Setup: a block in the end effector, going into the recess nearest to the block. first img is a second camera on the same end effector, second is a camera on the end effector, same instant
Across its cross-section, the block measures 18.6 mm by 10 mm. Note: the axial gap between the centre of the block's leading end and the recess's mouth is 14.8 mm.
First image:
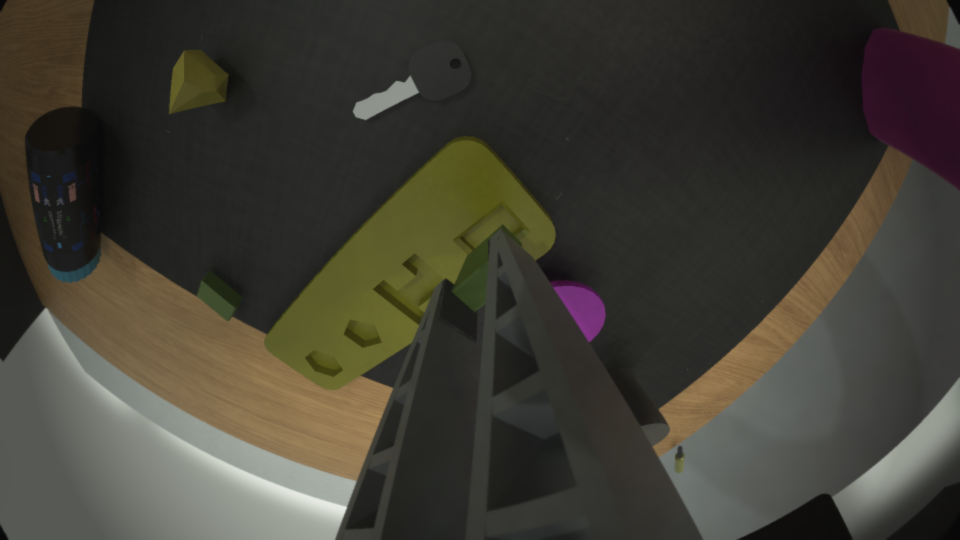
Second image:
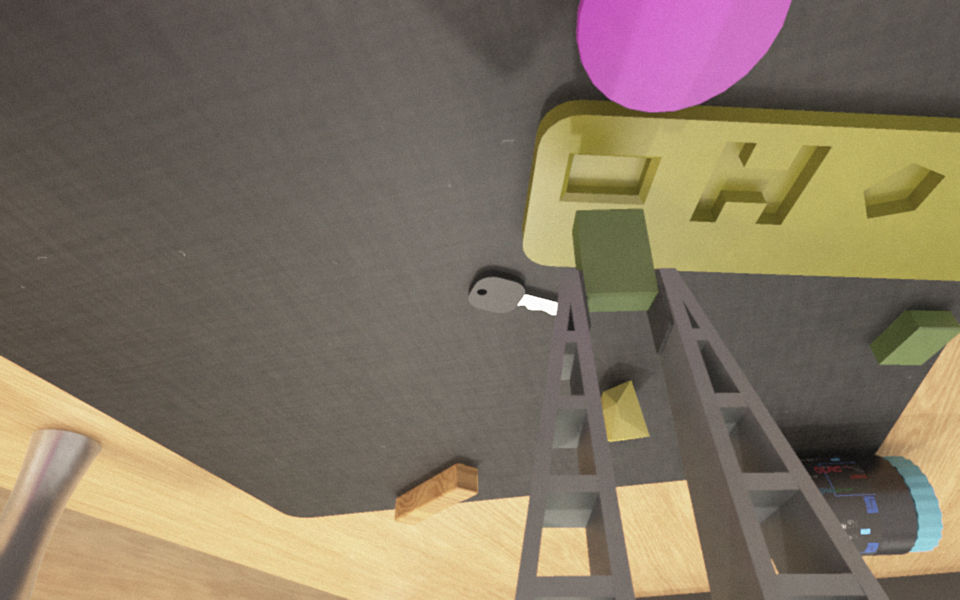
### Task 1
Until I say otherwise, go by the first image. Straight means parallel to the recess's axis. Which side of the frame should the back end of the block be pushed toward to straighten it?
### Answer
Right
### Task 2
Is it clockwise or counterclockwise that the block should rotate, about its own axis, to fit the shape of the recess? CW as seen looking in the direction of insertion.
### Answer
Clockwise
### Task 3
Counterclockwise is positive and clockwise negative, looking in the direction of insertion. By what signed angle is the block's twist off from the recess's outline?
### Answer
+5°
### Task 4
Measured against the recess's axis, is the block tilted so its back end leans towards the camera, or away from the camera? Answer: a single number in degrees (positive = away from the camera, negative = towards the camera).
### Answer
-8
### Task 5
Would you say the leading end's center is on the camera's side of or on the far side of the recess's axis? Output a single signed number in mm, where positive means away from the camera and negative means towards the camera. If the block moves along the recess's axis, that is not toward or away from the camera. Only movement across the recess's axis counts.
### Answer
-3
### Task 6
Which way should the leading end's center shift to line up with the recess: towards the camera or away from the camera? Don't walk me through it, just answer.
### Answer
Away
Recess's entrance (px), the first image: (491, 236)
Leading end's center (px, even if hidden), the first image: (494, 248)
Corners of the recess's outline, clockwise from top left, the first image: (459, 240), (502, 207), (524, 231), (481, 262)
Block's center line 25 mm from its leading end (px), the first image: (484, 282)
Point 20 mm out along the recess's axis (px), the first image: (492, 263)
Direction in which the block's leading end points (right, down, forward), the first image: [0.16, -0.45, 0.88]
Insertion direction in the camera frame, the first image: [0.02, -0.57, 0.82]
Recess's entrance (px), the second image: (608, 180)
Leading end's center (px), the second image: (606, 218)
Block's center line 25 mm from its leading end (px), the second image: (617, 295)
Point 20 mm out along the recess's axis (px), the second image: (619, 226)
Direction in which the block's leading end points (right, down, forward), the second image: [-0.01, -0.89, 0.46]
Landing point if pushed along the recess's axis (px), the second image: (599, 184)
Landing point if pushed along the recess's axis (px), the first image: (493, 229)
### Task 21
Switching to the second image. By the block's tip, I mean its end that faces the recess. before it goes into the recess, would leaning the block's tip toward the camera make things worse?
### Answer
yes
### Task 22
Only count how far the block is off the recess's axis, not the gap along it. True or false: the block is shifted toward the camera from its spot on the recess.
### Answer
False
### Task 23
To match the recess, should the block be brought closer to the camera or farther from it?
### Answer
Closer
